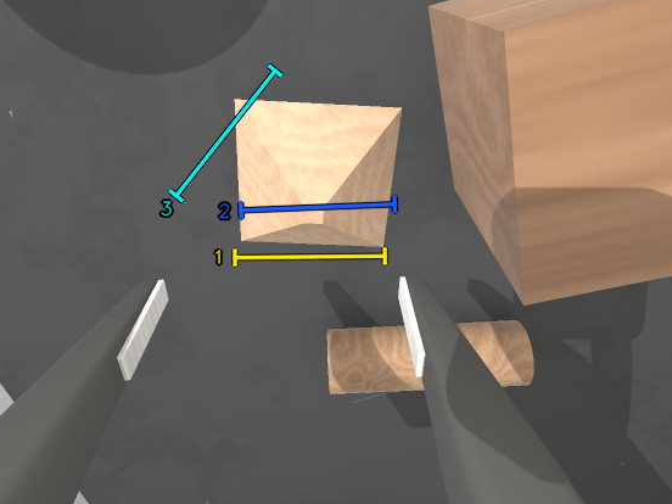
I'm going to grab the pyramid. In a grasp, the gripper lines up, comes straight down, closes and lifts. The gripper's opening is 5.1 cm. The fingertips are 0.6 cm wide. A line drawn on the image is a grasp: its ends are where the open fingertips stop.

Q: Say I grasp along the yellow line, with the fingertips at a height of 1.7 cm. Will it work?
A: No.
